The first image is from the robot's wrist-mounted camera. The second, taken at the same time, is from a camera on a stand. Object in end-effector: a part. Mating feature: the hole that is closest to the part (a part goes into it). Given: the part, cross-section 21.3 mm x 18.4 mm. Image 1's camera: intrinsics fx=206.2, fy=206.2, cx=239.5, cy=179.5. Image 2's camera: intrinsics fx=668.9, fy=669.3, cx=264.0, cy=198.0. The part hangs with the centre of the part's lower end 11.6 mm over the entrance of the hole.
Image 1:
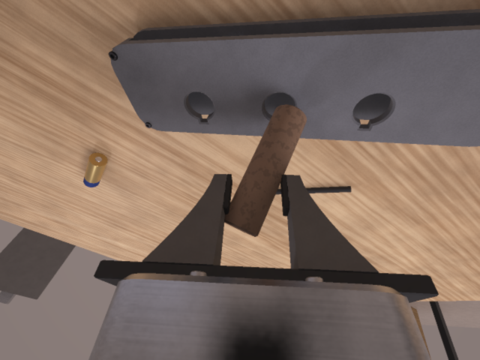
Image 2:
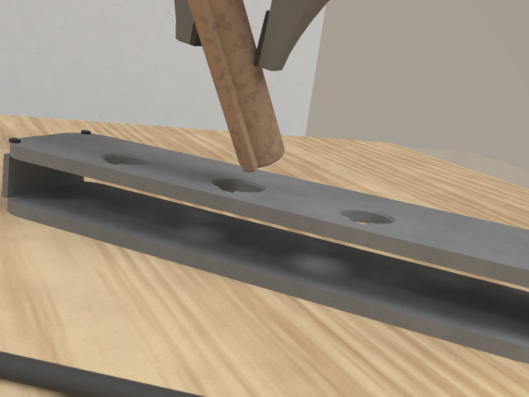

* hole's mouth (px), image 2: (238, 185)
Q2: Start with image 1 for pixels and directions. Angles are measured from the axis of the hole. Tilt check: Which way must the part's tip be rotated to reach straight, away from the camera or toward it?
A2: The tip must be rotated 21.2° away from the camera.
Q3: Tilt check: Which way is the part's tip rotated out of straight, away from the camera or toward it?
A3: The tip is rotated 21.2° toward the camera.
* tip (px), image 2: (262, 158)
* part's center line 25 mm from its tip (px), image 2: (244, 98)
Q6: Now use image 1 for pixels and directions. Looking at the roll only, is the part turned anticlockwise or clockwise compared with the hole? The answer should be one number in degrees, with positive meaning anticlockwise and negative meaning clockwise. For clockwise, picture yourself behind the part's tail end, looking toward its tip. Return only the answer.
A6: -2.3
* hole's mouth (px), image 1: (279, 108)
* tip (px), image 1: (290, 115)
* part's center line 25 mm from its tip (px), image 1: (273, 153)
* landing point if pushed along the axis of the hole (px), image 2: (258, 187)
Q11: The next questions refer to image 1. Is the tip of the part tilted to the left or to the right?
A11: The tip is tilted to the right.
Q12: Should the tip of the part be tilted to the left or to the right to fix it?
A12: The tip should be tilted to the left.
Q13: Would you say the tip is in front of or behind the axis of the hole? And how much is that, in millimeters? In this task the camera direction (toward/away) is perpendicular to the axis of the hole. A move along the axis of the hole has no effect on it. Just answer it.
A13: in front, 3.2 mm
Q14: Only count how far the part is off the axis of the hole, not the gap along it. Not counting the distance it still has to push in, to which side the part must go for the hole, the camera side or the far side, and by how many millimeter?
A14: To the far side, 3.2 mm.
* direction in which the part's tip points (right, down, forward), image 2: [0.27, 0.87, 0.42]
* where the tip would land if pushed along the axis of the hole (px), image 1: (291, 104)
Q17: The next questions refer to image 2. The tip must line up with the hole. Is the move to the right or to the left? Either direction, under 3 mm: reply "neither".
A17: left
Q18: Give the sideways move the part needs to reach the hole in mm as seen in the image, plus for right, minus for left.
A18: -7.8 mm
